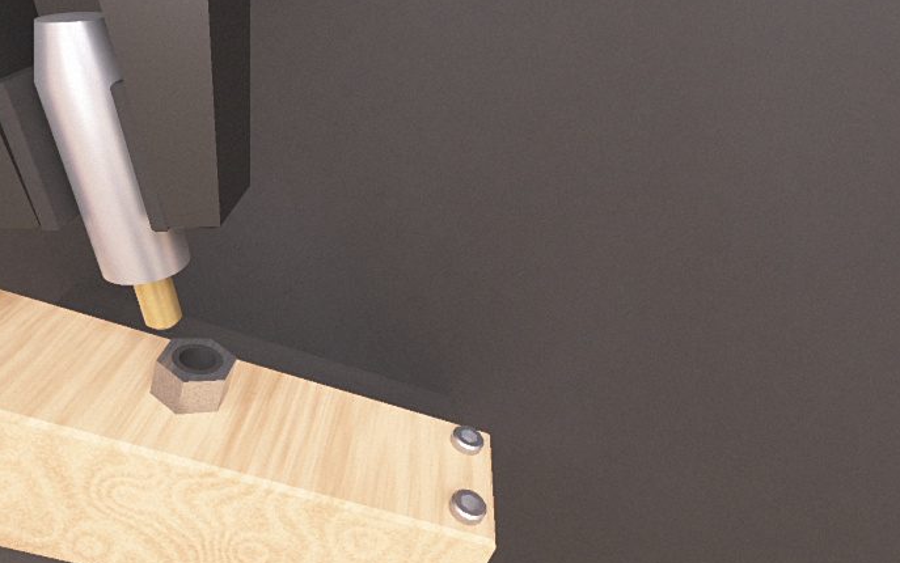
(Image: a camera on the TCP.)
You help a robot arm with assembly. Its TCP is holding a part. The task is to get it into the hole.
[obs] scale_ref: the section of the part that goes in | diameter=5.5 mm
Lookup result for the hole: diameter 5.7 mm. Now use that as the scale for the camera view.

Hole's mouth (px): x=197, y=359
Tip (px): x=165, y=322
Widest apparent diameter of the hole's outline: 37 px
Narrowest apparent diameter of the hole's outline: 22 px
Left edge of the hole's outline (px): x=179, y=356
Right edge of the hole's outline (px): x=216, y=361
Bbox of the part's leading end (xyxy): [152, 315, 177, 329]
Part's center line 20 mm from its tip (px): x=130, y=210
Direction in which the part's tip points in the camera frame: [0.00, 0.84, 0.54]
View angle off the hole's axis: 51 degrees
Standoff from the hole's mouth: 3.6 mm
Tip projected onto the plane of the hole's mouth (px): x=161, y=339
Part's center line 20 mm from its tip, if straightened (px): x=186, y=215
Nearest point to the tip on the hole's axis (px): x=201, y=342

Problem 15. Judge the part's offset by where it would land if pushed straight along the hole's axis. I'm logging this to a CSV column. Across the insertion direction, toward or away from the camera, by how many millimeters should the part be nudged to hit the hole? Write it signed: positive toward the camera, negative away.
3.7

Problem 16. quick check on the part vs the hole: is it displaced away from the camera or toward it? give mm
away from the camera, 3.7 mm

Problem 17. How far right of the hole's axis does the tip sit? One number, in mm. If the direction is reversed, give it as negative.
-5.9

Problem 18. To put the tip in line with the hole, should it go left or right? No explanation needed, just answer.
Right
